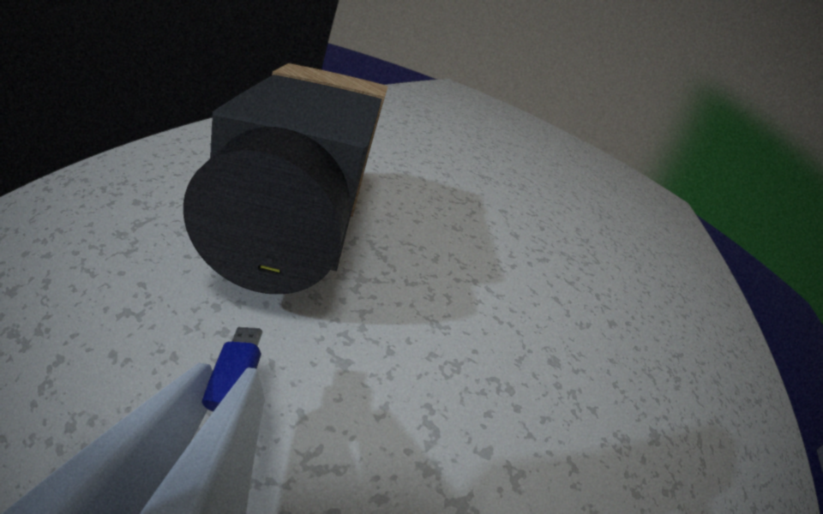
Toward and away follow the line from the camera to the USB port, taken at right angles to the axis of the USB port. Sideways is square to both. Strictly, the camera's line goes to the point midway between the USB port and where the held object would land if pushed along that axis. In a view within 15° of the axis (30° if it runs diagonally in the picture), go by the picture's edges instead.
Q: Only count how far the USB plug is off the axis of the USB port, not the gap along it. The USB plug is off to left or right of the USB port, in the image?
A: Right
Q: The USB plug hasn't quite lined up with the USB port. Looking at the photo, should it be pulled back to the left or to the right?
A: It should be pulled back to the left.
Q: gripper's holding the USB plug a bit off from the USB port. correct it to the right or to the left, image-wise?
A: to the left
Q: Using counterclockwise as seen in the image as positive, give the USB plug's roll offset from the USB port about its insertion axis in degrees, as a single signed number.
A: 17
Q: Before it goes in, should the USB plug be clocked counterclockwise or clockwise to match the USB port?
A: clockwise
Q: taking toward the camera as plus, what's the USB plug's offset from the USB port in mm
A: +1.2 mm
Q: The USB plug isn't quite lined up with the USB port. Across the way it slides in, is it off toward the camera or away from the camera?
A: toward
